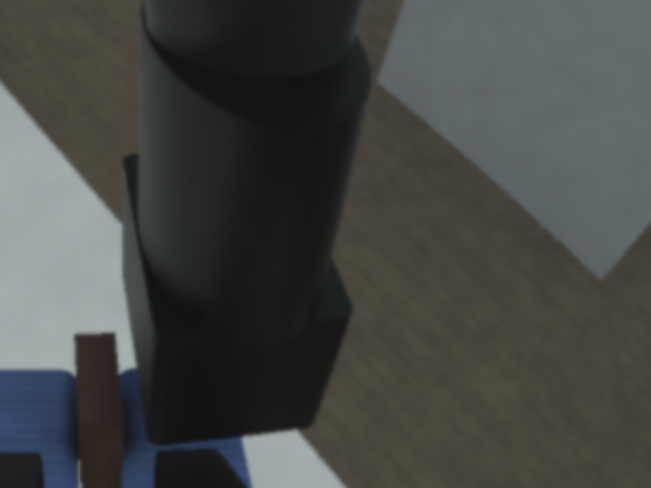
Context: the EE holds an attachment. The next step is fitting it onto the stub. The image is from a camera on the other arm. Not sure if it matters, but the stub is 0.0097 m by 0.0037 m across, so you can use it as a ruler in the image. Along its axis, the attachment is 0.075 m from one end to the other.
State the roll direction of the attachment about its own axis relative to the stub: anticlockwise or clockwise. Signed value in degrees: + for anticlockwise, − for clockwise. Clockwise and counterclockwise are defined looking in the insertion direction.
1.7

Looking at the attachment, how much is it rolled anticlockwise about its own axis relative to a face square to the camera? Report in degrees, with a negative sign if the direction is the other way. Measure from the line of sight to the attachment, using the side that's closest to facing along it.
17.0

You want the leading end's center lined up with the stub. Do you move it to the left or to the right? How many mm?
9.5 mm left

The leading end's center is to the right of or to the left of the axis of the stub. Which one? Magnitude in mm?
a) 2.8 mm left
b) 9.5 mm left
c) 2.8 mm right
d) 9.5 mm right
d

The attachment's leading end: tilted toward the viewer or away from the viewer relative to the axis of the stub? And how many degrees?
1.5° away

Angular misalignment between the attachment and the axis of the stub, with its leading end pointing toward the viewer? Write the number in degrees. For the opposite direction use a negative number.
-1.5

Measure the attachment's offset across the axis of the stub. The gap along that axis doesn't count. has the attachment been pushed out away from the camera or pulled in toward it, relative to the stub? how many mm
pushed out away from the camera, 3.7 mm

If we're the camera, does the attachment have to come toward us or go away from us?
toward us
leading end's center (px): (212, 344)
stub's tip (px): (97, 375)
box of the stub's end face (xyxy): [73, 332, 123, 423]
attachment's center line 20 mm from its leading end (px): (236, 155)
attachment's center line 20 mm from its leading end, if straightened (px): (240, 151)
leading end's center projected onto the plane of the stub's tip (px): (211, 351)
